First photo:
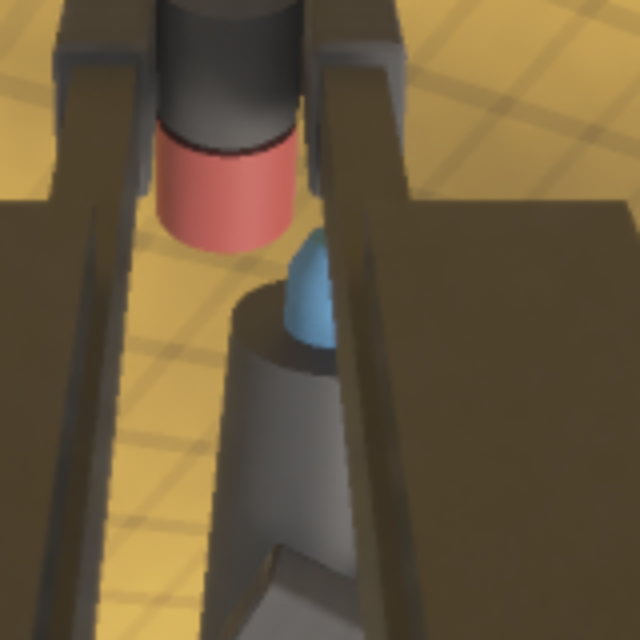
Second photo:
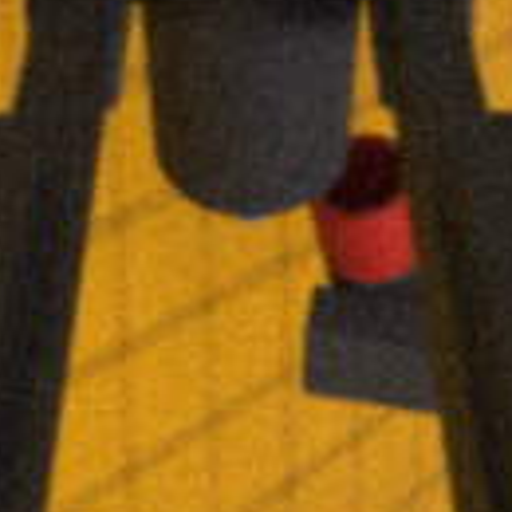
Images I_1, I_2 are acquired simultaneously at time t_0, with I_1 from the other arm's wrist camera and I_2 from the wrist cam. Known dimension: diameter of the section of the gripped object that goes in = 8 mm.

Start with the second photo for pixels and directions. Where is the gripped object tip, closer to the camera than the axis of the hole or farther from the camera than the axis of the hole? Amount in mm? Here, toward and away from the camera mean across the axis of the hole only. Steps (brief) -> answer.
The second photo: leading end at (250, 202), hole at (359, 175)
The first photo: leading end at (335, 237), hole at (225, 212)
Let g be the gap along the axis, d the offset away from the second photo's camera, and s the offset to the right in the second photo
s ≈ -10.8 mm
In the second photo it looks -0.1 mm out along the axis: 0.63 g + 0.78 d + 0.03 s = -0.1
In the first photo it looks 1.9 mm out along the axis: 0.79 g - 0.22 d + 0.58 s = 1.9
Solving: g = 8.5 mm, d = -6.6 mm
=> closer, 6.6 mm
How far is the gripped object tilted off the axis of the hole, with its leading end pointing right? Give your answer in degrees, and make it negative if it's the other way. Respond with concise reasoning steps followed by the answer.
Leading end at (250, 202)
20 mm back along its center line: (250, 58)
If it were straight, that would be at (207, 62)
The difference has a component of 43.0 px right
At about 11.57 px/mm, that's 43.0 / 11.57 = 3.7 mm
Its rear end leans asin(3.7 / 20) = 11° that way, so its leading end points left
=> -11
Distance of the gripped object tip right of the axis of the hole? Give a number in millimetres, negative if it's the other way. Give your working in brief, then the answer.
Leading end at (250, 202), hole at (359, 175)
Gap along the axis ≈ 8.5 mm
Pushed straight in, it lands at (267, 255)
Its miss has a component of 109.6 px left
Scale that way ≈ 10.17 px/mm
Offset = 109.6 / 10.17 = 10.8 mm
=> -10.8
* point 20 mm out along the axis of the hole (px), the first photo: (220, 388)
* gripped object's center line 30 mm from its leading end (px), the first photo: (309, 514)
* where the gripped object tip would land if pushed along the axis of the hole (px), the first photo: (340, 160)
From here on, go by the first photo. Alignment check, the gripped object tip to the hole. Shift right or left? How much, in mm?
left, 9.7 mm
